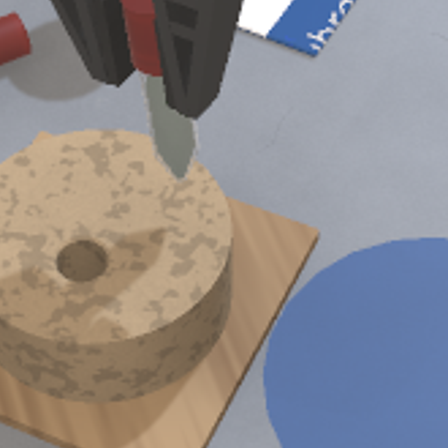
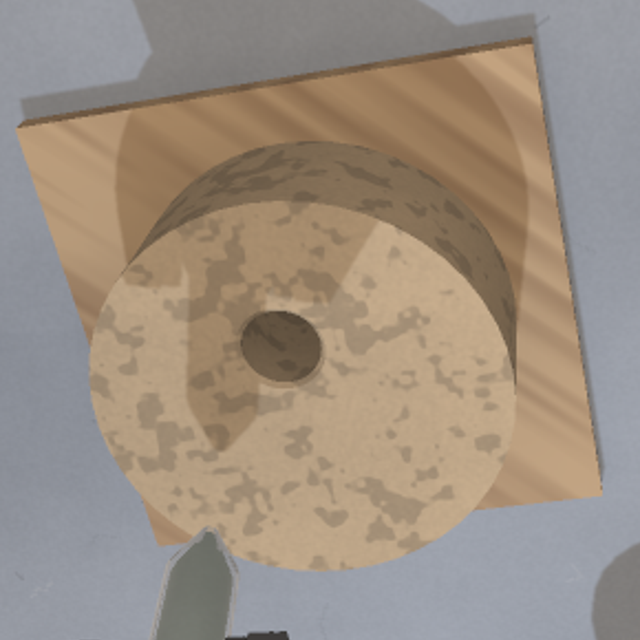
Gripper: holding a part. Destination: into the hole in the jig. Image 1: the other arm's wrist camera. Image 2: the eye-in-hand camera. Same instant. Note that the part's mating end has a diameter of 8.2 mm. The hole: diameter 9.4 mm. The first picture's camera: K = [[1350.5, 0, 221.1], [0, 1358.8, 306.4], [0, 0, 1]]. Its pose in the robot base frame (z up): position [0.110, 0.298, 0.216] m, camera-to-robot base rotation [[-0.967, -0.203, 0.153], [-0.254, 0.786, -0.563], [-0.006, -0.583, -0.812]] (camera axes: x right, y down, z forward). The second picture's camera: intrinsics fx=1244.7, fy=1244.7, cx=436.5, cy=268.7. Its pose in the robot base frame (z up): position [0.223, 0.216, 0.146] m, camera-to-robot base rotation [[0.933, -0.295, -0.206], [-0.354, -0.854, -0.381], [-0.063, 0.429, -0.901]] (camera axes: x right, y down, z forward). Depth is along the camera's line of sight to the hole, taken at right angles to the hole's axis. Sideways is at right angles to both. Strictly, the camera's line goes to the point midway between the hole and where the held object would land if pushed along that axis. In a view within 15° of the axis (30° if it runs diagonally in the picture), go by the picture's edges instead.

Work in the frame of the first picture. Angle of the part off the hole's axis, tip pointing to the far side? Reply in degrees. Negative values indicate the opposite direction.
-5
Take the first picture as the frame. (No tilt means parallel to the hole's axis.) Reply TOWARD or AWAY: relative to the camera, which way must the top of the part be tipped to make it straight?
TOWARD
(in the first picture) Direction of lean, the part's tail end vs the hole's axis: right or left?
left
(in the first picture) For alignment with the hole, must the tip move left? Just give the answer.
yes
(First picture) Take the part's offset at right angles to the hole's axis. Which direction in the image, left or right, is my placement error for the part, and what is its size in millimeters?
Right, 19.2 mm
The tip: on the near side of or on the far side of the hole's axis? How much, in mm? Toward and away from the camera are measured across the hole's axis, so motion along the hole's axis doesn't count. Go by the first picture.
far side, 9.6 mm
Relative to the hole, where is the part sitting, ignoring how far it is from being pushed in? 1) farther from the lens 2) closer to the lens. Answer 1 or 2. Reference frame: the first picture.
1
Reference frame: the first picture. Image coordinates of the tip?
(180, 178)
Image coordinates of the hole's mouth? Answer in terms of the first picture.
(81, 258)
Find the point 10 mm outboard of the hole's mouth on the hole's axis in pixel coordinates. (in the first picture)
(76, 223)
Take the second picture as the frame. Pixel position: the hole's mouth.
(280, 349)
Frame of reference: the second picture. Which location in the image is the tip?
(209, 533)
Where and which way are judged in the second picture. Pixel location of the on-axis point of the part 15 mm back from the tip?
(193, 623)
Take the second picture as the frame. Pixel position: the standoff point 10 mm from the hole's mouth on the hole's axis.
(263, 394)
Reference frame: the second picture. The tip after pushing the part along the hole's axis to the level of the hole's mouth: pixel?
(225, 490)
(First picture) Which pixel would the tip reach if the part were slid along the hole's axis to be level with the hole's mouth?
(182, 208)
